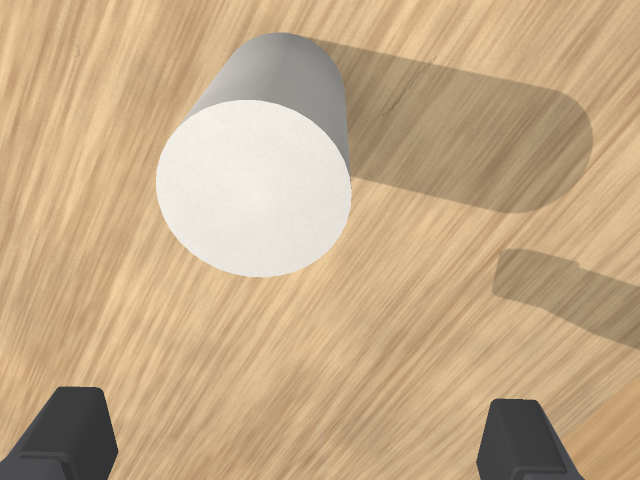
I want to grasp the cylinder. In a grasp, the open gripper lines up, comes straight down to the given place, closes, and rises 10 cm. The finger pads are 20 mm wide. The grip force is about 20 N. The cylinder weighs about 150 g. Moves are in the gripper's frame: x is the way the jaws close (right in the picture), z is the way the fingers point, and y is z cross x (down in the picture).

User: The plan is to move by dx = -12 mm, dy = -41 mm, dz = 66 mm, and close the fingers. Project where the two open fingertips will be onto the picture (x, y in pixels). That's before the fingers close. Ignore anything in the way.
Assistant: (123, 149) and (411, 156)

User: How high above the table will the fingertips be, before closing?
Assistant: 57 mm

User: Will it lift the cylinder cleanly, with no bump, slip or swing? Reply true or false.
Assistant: true
